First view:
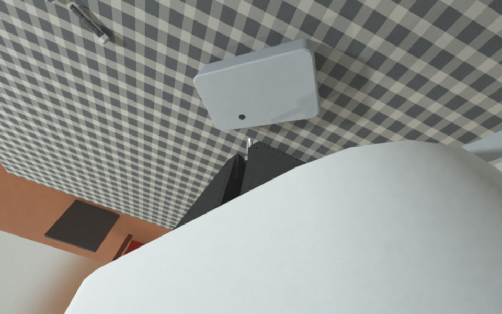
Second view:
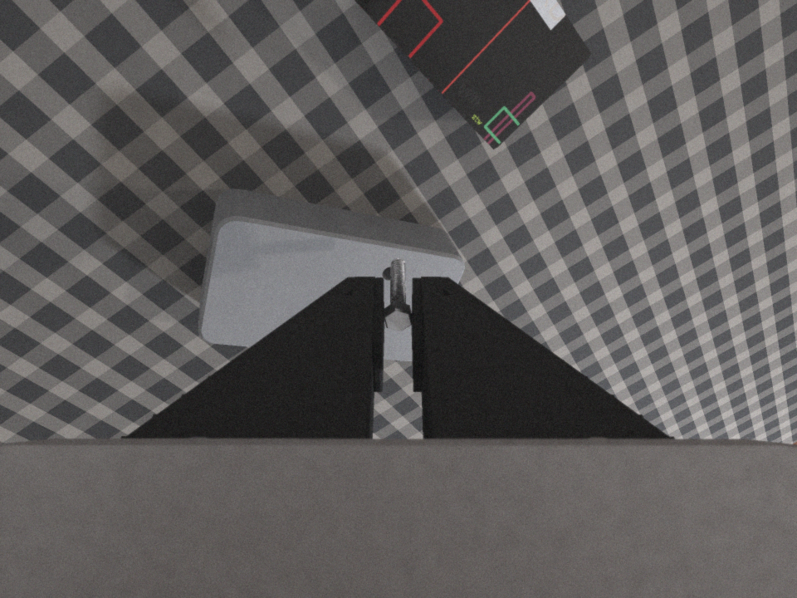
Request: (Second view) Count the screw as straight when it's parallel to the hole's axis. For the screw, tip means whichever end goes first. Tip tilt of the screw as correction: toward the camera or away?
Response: As correction, the tip should be tilted 4° toward the camera.
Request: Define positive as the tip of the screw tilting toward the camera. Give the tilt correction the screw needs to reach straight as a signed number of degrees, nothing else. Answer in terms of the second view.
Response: 4
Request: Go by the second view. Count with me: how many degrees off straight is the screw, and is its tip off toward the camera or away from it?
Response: 4 degrees, away from the camera.
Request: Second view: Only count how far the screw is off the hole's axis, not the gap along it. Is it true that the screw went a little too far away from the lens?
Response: No
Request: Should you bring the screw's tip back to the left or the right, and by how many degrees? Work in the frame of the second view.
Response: The left, 13°
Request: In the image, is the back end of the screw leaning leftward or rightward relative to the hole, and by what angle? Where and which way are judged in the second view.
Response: Leftward, 13°
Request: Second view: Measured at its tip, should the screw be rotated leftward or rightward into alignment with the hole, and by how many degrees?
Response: Leftward, 13°
